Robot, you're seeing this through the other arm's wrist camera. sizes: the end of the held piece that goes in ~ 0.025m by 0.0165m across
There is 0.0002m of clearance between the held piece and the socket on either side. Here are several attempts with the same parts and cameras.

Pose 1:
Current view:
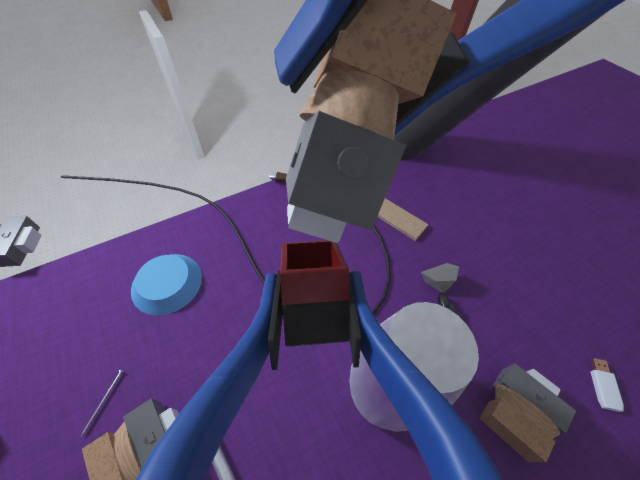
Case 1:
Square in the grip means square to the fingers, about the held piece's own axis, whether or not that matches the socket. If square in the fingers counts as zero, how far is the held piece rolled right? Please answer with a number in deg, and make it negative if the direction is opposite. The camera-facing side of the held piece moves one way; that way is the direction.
-30
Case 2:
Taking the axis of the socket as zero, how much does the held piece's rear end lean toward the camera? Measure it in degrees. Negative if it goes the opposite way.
-1
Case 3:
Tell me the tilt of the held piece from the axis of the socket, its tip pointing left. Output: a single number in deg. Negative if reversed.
21
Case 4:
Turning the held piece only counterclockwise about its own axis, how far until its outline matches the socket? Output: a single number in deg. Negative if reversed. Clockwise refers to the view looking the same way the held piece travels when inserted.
-1
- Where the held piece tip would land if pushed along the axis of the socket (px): (310, 251)

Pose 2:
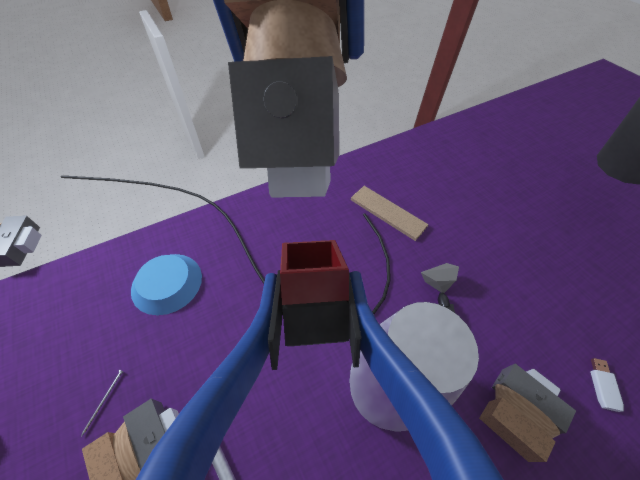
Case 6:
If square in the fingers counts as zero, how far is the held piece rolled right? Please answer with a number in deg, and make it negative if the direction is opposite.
4
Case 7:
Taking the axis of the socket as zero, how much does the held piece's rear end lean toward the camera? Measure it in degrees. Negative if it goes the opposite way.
0
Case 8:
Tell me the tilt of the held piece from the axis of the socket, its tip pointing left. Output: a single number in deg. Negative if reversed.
0
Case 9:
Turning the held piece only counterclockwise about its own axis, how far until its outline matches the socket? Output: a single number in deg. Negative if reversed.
10
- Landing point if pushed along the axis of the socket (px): (306, 253)

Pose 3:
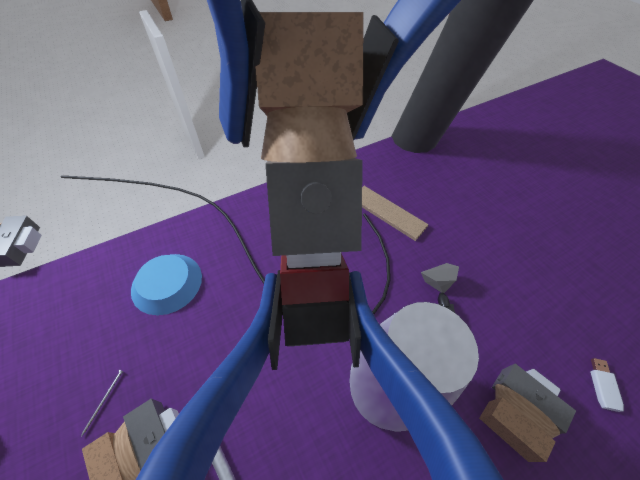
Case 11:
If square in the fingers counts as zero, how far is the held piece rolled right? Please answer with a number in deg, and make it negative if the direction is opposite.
-23
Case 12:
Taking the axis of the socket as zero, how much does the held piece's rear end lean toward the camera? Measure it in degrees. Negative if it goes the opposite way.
0
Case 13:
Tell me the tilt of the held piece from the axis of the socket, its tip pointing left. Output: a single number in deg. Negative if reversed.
0
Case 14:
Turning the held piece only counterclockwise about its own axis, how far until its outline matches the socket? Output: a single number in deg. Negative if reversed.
0
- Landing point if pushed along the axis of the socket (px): (311, 253)

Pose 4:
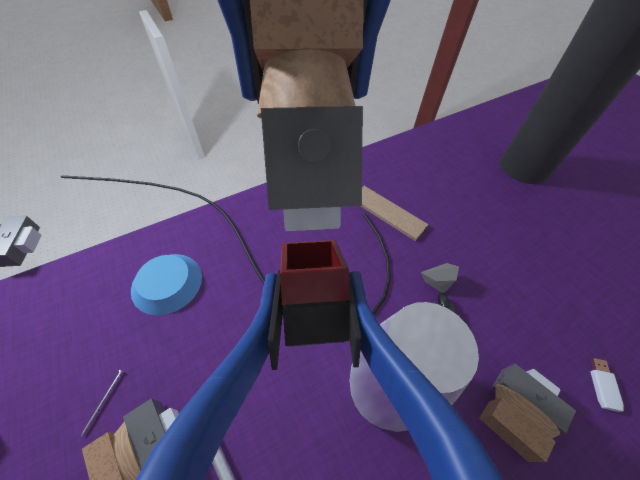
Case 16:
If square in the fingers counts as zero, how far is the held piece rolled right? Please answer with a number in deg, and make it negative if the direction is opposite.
0
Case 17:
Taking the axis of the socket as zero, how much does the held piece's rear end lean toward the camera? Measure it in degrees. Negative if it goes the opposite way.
0
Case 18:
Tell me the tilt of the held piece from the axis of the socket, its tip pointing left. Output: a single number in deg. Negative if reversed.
0
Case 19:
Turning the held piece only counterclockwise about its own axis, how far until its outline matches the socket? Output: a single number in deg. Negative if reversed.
0
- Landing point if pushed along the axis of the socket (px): (311, 253)

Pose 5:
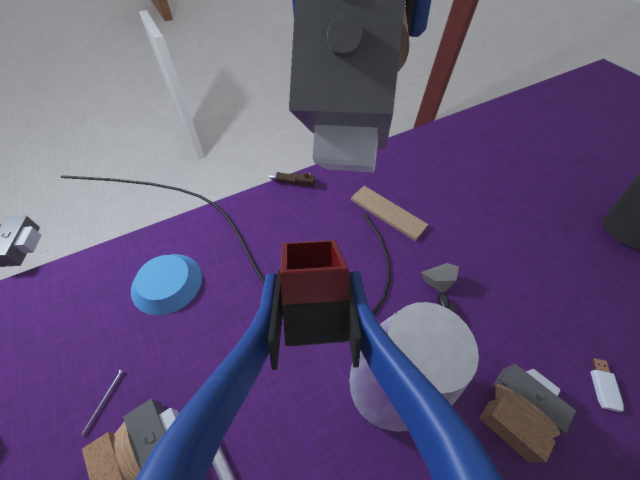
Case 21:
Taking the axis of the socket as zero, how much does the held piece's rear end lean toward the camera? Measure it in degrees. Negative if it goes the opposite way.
-9
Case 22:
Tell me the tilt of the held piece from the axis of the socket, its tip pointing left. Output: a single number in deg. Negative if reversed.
6
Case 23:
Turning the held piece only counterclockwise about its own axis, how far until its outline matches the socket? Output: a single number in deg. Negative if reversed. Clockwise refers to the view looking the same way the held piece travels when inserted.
16
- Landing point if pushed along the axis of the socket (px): (347, 257)

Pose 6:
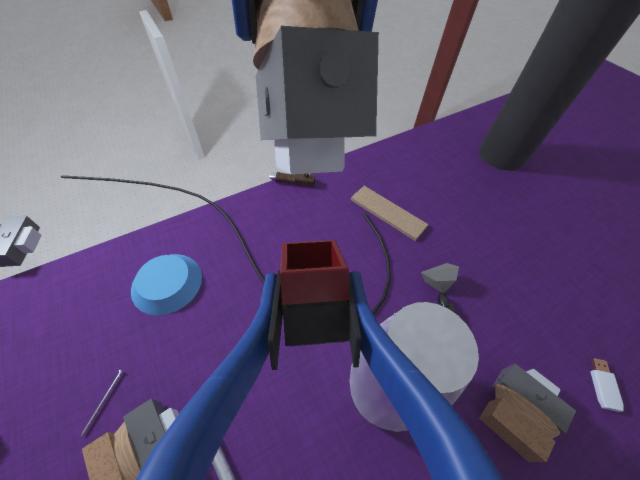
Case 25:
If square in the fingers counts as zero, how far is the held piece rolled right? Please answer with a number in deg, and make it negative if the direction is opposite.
8
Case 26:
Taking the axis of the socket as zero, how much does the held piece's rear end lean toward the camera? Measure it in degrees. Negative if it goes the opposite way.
0
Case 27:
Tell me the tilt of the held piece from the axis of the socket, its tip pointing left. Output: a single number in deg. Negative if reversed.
0
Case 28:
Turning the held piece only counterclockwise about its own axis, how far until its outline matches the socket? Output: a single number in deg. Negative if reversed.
-11
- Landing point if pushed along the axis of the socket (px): (310, 250)

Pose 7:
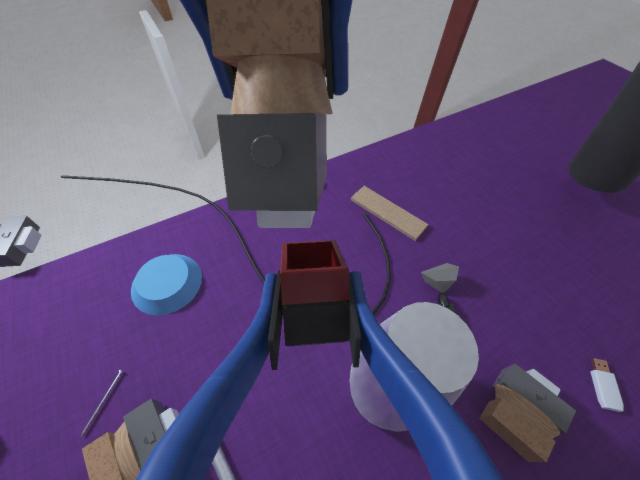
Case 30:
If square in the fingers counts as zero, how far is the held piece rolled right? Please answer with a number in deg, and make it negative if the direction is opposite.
2
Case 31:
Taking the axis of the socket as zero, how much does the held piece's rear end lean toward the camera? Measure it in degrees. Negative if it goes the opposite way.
4
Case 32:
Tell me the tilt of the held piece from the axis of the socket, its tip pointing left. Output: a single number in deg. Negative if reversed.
1
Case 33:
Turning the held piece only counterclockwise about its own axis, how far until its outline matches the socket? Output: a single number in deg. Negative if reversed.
9
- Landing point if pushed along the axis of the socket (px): (292, 251)

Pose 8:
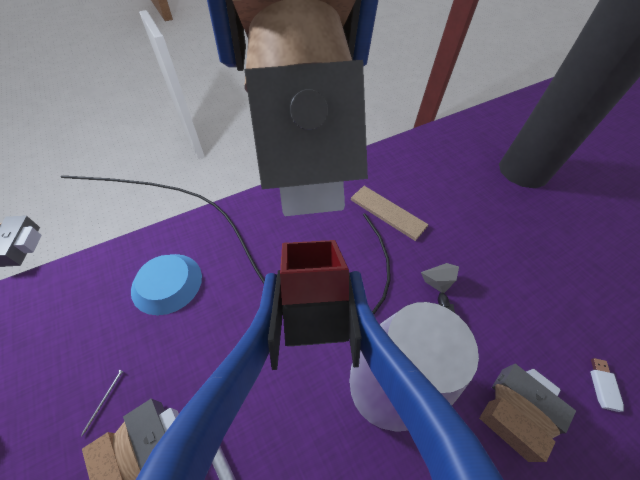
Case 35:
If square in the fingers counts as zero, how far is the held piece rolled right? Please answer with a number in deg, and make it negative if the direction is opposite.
0
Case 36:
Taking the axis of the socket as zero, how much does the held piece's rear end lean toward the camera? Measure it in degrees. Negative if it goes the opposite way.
0
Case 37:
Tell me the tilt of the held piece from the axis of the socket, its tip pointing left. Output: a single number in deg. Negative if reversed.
-3
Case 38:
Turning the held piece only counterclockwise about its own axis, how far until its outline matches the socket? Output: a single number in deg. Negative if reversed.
0
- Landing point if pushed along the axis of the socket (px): (313, 262)
